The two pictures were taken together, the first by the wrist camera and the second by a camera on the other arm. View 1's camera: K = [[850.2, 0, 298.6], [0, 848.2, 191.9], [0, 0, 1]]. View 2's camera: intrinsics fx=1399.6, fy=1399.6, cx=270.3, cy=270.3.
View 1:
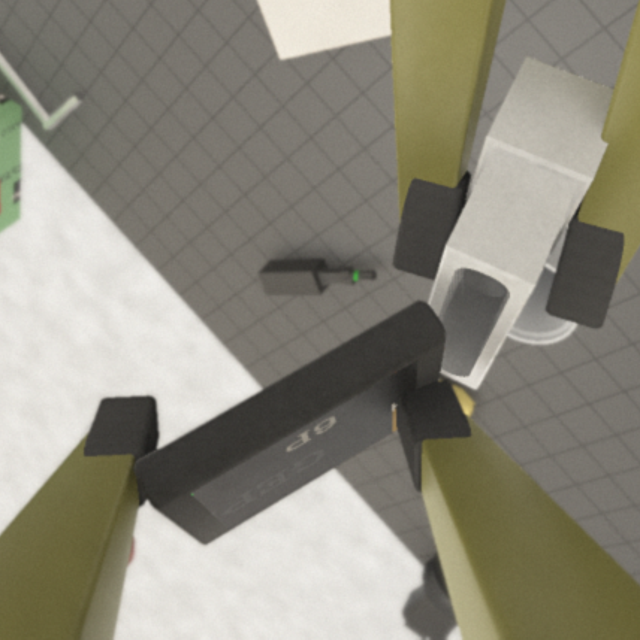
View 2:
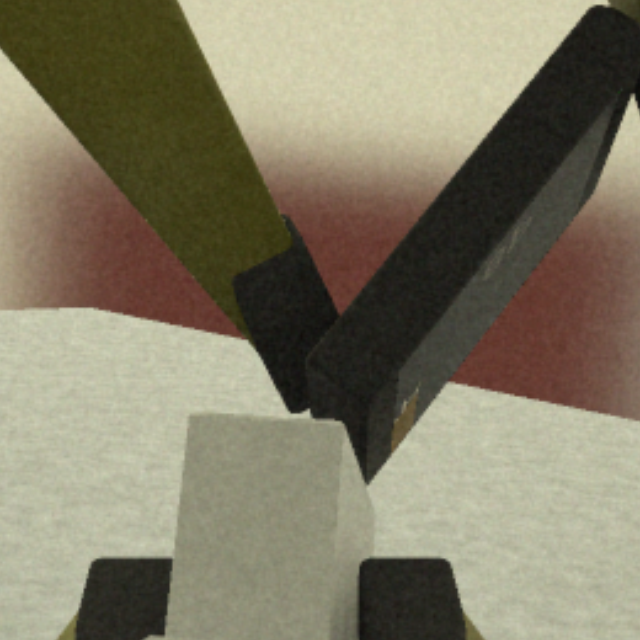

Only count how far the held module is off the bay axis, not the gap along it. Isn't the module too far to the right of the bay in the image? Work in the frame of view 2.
Yes
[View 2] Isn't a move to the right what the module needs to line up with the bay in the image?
No
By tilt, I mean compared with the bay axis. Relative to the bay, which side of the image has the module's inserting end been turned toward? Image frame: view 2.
Left
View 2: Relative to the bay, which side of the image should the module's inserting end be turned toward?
Right
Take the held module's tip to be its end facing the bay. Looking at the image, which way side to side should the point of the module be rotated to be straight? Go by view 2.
Right
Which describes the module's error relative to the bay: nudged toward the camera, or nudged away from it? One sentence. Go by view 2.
It's nudged away from the camera.
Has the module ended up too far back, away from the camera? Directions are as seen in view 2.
Yes
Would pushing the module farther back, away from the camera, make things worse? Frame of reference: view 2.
Yes
